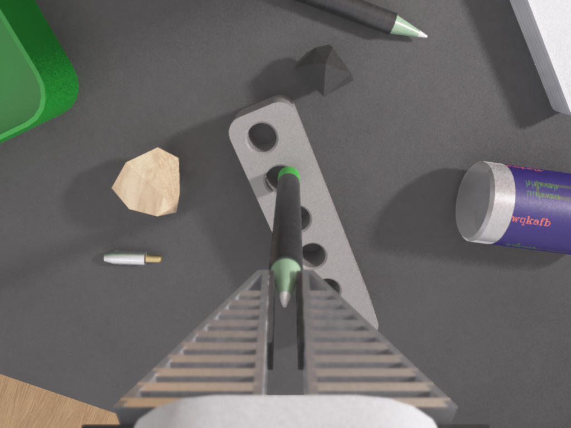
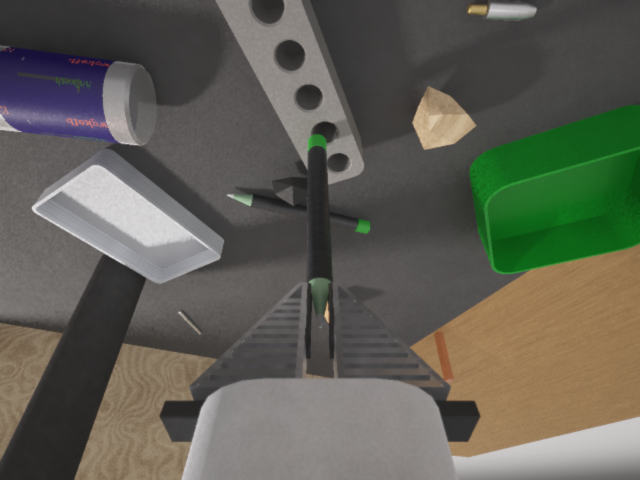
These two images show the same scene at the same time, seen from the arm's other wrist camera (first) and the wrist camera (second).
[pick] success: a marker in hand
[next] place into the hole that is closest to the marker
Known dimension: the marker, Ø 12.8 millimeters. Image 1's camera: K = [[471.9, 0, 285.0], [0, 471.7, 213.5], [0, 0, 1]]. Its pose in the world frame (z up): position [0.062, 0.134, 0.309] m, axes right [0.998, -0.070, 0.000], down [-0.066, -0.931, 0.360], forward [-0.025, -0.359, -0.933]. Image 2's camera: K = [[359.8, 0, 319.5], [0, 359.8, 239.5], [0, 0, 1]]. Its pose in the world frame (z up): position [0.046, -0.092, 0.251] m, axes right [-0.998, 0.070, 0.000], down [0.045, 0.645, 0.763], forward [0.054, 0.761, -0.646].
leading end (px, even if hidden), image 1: (288, 176)
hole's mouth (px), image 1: (279, 180)
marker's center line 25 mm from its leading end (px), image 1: (288, 189)
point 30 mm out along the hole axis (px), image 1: (278, 196)
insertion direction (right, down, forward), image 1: [0.00, -0.36, 0.93]
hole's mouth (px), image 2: (325, 133)
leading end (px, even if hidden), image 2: (317, 141)
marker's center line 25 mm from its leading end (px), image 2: (317, 163)
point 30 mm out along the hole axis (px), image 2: (325, 160)
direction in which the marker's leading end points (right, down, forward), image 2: [-0.02, -0.76, 0.65]
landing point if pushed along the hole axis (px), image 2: (317, 138)
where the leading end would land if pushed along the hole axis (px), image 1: (288, 174)

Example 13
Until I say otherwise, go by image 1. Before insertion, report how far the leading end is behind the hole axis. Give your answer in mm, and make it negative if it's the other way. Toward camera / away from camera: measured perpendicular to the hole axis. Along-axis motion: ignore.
-4

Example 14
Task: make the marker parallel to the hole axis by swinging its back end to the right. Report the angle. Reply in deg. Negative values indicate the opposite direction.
+1

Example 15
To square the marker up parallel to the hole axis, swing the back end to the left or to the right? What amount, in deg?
1 degree right

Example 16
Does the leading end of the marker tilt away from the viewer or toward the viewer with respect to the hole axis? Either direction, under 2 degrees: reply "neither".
neither

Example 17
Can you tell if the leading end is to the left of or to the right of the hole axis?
right
